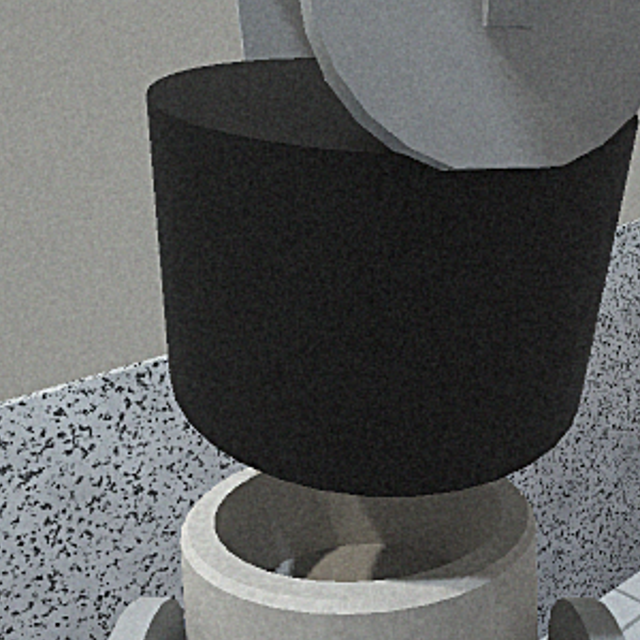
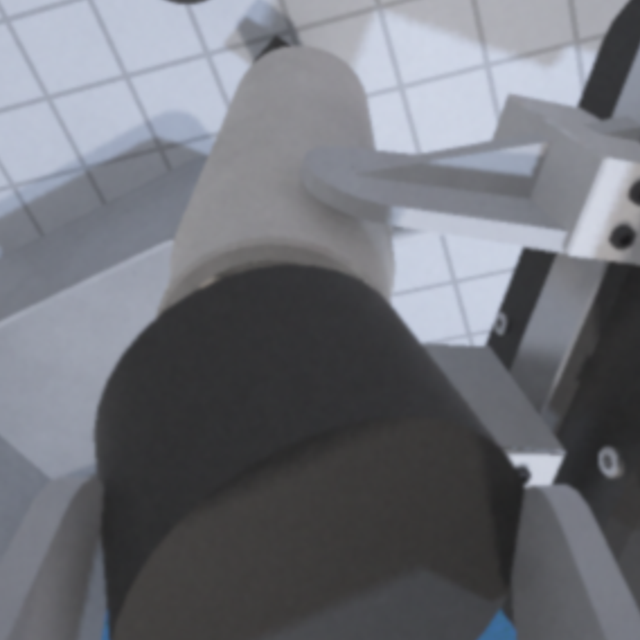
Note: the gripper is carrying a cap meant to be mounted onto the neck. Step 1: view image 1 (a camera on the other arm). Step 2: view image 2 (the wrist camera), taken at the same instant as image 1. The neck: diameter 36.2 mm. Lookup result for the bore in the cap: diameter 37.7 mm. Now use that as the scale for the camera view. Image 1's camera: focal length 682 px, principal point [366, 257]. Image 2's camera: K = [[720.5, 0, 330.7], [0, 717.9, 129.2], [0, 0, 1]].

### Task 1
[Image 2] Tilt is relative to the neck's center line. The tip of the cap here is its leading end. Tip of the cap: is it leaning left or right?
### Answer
Left.
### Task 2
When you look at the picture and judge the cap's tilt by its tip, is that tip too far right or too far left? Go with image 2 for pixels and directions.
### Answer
The tip is too far left.
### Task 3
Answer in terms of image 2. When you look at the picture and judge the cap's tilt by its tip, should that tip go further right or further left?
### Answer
The tip should go further right.
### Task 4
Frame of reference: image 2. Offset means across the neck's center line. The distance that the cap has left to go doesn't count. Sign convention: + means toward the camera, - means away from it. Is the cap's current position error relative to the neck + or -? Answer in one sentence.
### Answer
The error is +.
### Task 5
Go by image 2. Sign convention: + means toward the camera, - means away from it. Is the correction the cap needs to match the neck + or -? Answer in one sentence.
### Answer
The correction is -.
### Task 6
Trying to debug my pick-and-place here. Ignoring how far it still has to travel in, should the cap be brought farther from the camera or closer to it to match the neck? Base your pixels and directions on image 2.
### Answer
Farther
